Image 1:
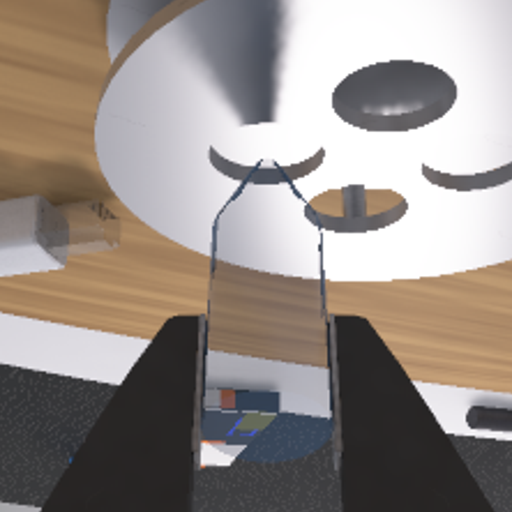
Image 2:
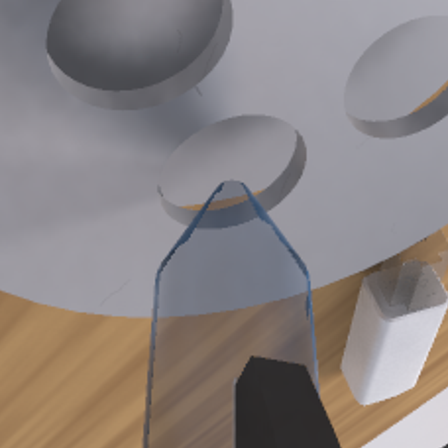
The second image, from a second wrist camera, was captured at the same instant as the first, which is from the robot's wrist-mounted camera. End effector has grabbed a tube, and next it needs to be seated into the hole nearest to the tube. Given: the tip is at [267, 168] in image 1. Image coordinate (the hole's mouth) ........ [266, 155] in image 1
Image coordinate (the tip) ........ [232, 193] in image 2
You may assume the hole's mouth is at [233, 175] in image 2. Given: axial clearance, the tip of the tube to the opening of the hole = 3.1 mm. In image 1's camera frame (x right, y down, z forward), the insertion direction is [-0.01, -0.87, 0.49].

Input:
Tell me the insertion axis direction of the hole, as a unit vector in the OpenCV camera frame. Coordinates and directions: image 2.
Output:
[-0.31, -0.76, 0.57]
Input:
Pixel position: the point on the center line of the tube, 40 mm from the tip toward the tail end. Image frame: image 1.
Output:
[267, 372]
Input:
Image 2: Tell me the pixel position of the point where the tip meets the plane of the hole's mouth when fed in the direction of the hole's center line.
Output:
[224, 175]
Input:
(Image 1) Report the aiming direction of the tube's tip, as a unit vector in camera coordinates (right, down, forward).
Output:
[0.00, -0.67, 0.75]
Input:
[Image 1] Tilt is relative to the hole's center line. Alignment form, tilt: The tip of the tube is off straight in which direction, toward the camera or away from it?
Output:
The tip is off straight by 19° away from the camera.
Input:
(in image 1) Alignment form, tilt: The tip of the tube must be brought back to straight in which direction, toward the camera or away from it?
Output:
The tip must be brought back 19° toward the camera.
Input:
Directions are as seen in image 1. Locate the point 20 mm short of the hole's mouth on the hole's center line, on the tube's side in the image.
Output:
[268, 269]
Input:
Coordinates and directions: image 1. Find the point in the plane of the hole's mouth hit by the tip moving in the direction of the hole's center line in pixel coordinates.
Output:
[267, 151]
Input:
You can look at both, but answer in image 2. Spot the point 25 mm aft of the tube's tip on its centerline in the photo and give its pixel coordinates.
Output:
[232, 369]
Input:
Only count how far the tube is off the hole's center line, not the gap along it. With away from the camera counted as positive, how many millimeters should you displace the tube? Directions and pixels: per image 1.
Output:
1.2 mm
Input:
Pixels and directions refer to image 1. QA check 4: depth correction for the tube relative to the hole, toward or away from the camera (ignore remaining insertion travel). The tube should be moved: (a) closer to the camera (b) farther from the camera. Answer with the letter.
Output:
b
